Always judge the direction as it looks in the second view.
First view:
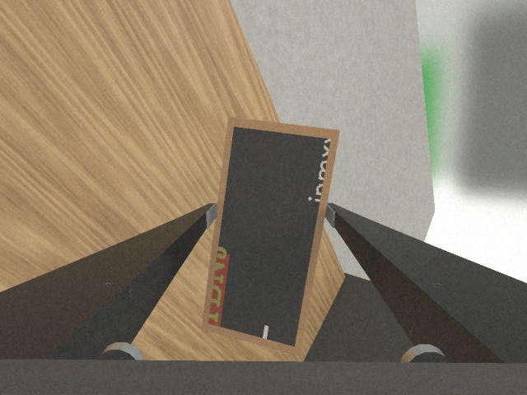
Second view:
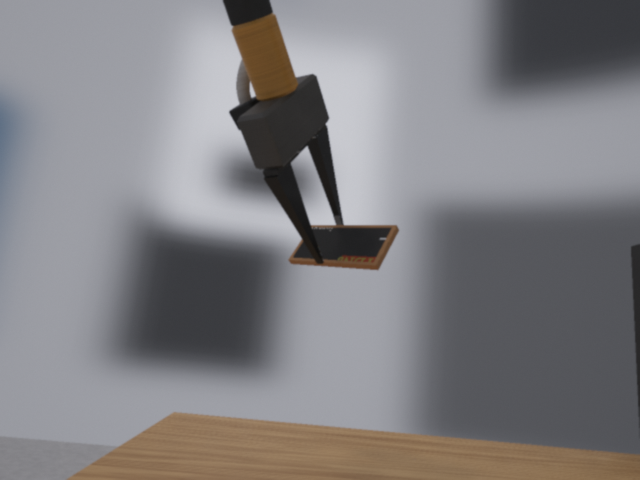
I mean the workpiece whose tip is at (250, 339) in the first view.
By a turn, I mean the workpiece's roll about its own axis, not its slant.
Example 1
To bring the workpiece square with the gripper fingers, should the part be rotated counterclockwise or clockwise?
clockwise
